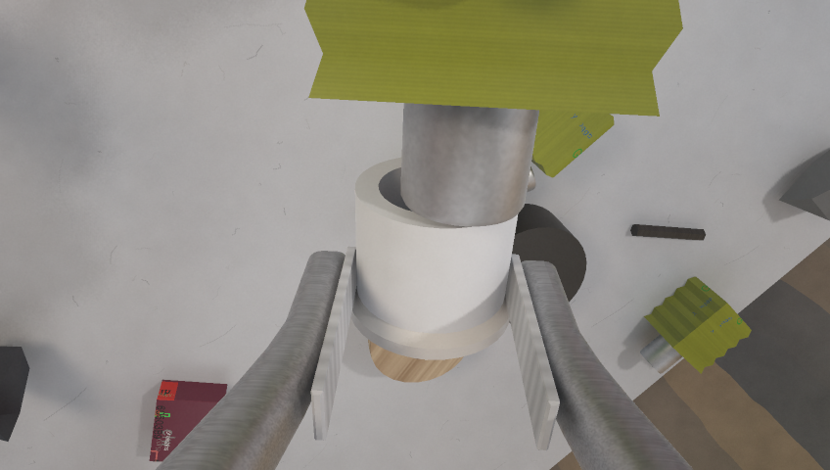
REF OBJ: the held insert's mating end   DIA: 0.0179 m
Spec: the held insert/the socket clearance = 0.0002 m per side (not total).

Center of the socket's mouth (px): [437, 187]
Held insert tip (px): [461, 199]
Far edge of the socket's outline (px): [440, 163]
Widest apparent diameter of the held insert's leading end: 117 px
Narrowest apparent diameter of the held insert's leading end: 48 px
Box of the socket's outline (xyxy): [378, 163, 497, 215]
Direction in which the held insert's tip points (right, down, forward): [-0.05, 0.88, 0.47]
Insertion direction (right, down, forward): [-0.04, 0.86, 0.51]
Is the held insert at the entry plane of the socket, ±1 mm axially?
Yes
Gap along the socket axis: 1 mm
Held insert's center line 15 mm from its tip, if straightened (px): [471, 97]
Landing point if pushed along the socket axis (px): [461, 203]
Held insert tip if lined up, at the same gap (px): [437, 183]
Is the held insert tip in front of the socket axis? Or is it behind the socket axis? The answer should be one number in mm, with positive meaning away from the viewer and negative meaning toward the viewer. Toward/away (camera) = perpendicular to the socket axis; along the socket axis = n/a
-5
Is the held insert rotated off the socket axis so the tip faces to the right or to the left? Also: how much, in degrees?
0°
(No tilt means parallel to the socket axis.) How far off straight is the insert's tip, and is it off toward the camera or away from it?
3°, toward the camera
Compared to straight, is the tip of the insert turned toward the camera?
Yes
